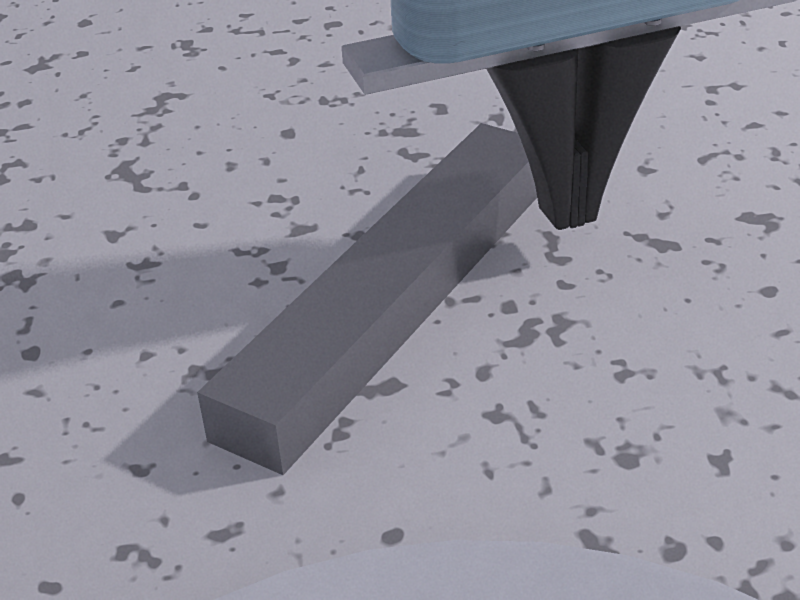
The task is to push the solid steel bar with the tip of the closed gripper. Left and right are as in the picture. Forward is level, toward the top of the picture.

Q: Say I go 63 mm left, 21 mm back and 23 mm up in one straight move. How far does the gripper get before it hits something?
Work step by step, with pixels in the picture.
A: Path of the gripper's tip: [567, 215] to [354, 198]
Height above the table: 14 mm to 37 mm
Nothing is in the way.
Answer: All the way
